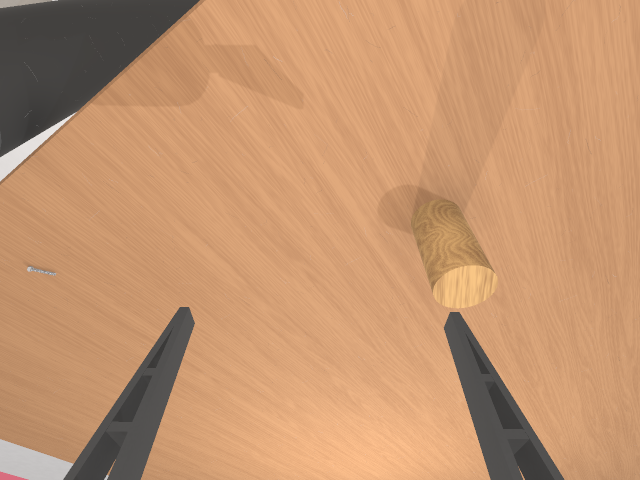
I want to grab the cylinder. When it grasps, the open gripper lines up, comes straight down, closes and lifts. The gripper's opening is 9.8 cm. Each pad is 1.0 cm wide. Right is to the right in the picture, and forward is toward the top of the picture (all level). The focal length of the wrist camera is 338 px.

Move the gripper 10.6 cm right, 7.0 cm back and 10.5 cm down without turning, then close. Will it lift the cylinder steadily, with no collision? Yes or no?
Yes

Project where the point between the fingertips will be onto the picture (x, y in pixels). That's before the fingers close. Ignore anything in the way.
[461, 264]

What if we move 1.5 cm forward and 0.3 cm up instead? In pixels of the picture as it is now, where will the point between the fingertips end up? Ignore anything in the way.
[319, 296]

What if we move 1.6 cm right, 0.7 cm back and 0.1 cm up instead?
[359, 330]

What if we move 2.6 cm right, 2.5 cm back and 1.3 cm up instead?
[383, 384]

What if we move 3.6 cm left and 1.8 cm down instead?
[236, 282]

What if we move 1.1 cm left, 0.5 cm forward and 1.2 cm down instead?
[292, 285]

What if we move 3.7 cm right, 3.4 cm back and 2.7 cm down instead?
[393, 317]

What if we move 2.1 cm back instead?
[319, 348]

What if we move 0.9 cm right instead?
[342, 317]
